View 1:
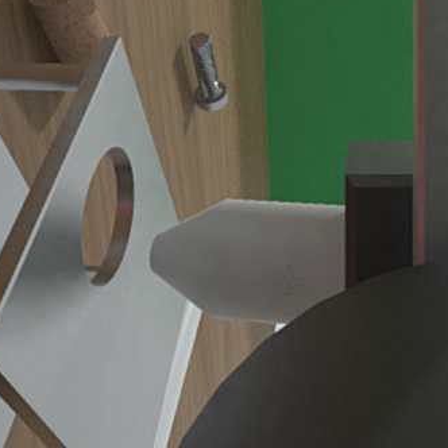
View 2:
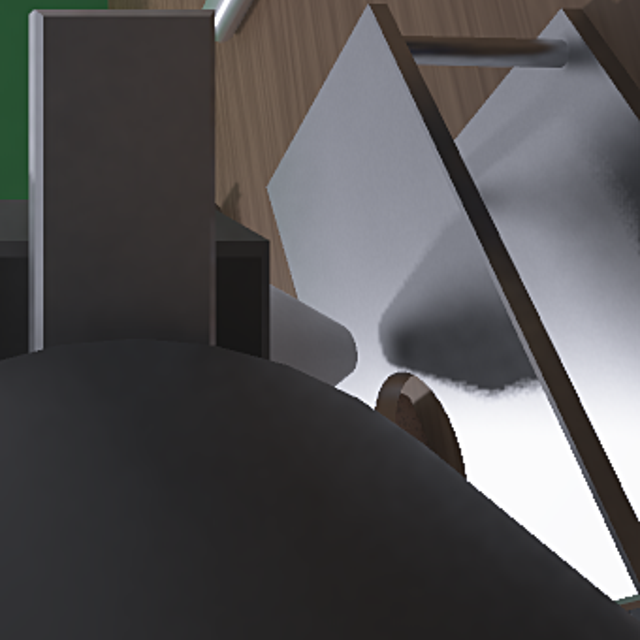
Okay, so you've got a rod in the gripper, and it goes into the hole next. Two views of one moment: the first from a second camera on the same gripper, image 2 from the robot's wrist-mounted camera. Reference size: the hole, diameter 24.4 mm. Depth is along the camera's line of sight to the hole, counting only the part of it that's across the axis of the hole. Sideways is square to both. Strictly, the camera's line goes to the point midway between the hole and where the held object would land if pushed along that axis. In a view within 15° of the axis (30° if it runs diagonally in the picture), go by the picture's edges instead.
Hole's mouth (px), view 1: [110, 214]
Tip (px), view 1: [158, 252]
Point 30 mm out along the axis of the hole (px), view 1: [275, 219]
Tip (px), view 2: [342, 349]
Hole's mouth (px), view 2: [416, 459]
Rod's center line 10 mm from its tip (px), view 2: [286, 350]
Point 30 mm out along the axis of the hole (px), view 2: [215, 455]
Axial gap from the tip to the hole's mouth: 4 mm
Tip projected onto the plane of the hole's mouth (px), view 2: [369, 349]
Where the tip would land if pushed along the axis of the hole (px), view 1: [136, 251]

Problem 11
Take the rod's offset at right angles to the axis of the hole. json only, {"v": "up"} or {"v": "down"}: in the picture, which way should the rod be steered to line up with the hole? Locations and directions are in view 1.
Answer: {"v": "up"}

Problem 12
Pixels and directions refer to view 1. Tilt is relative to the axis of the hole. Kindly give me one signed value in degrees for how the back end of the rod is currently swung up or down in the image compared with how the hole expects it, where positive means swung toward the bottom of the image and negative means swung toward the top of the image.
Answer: +2.2°

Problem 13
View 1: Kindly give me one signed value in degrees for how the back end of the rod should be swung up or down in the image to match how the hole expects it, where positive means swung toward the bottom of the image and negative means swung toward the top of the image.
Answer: -2.2°

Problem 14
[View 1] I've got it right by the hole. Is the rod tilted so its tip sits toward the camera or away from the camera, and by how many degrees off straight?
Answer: Tip away from the camera, 7.2°

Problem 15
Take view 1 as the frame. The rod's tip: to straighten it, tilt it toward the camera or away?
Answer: Toward, by 7.2°.

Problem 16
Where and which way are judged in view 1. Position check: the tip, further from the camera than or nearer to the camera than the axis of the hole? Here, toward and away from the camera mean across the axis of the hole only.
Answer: Further

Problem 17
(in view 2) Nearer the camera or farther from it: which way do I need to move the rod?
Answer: Nearer the camera.
